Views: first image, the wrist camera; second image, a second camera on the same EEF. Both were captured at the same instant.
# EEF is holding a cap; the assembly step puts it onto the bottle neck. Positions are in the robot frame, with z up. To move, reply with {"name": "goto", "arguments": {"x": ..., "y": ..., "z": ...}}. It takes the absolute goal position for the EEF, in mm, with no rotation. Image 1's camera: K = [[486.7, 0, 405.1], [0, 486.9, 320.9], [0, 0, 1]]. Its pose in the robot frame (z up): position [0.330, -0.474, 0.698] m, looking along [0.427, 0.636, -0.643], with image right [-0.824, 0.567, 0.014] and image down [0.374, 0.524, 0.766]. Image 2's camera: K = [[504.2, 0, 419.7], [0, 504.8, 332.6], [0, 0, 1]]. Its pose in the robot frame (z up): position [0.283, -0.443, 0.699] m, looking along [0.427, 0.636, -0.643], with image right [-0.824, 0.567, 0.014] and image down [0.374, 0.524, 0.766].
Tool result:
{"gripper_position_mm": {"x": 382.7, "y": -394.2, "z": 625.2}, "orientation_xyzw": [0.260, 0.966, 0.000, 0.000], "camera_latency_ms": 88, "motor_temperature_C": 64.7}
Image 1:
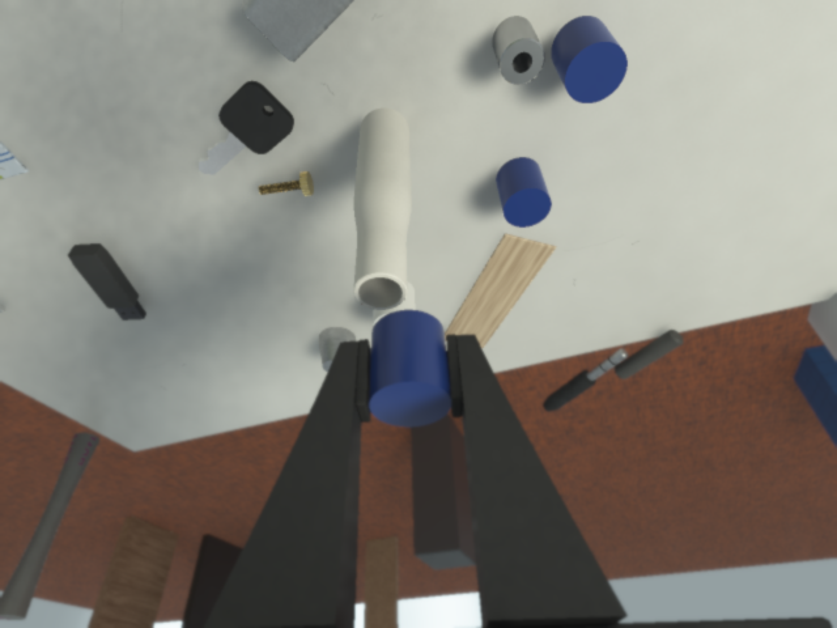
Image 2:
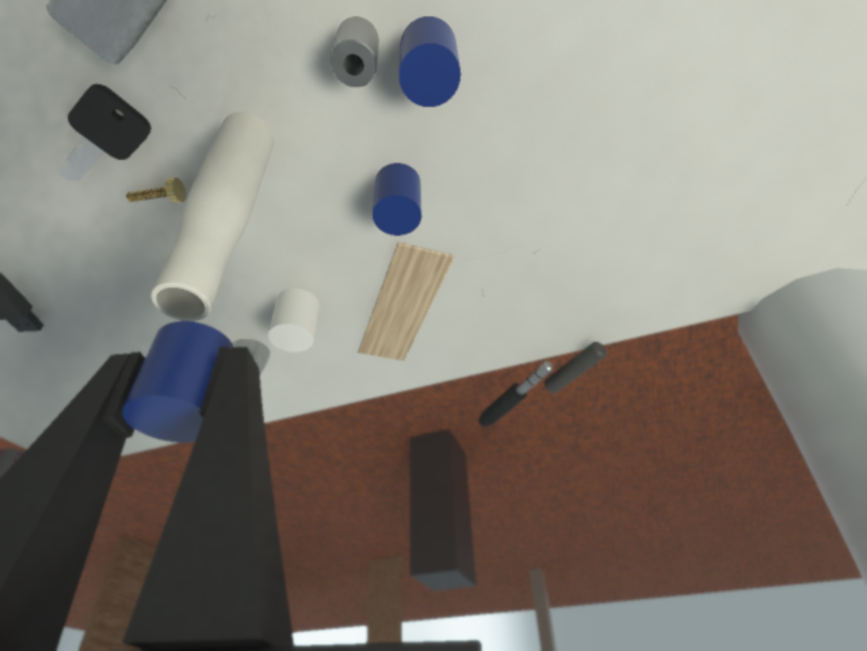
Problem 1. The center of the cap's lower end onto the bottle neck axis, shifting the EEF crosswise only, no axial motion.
{"name": "goto", "arguments": {"x": 388.0, "y": -399.3, "z": 625.2}}
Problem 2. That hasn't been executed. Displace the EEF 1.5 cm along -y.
{"name": "goto", "arguments": {"x": 382.7, "y": -409.2, "z": 625.2}}
